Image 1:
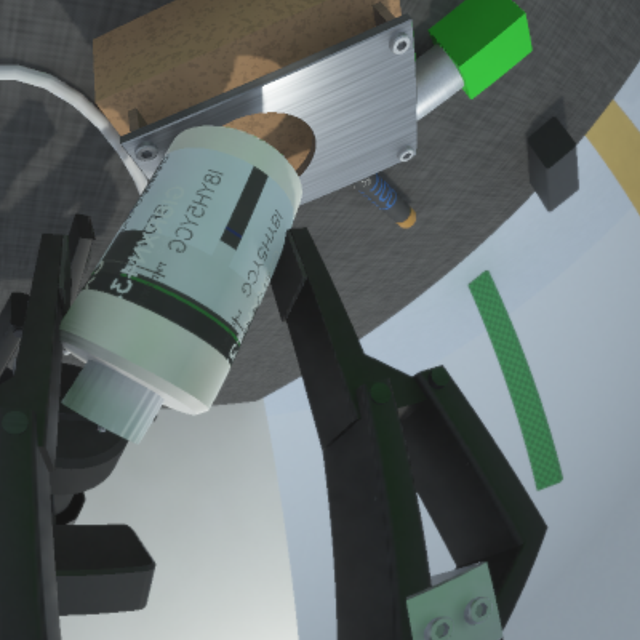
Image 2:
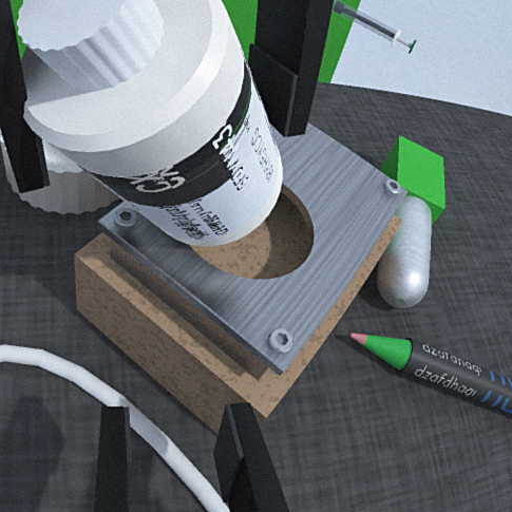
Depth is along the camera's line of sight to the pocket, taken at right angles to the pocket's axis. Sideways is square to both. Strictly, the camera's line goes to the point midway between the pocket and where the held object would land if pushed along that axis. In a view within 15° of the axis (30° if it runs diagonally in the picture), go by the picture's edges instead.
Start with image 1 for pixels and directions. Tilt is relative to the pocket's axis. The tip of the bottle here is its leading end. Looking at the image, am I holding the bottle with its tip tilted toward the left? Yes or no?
No
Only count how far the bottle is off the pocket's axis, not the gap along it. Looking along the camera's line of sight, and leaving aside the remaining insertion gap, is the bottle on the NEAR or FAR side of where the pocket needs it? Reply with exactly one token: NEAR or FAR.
NEAR
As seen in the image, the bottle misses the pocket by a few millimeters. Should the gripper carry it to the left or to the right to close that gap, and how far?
To the right, 6 mm
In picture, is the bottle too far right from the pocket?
No
